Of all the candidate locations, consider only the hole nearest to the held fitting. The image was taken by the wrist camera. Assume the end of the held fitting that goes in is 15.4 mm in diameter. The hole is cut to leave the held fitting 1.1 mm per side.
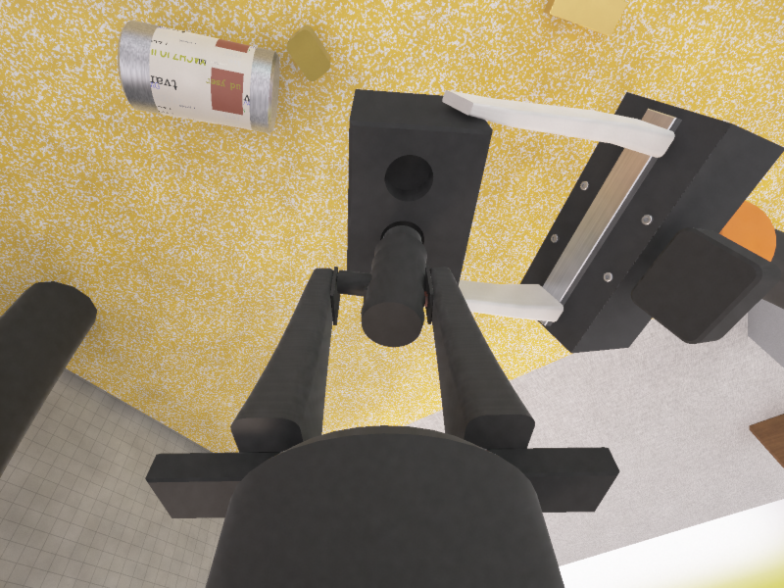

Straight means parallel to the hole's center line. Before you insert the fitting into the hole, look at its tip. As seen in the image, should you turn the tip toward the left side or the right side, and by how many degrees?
The left side, 6 degrees
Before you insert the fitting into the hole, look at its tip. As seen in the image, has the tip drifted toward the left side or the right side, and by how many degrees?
The right side, 6 degrees
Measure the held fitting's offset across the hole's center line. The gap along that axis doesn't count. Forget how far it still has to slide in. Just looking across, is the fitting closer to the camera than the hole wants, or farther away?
closer
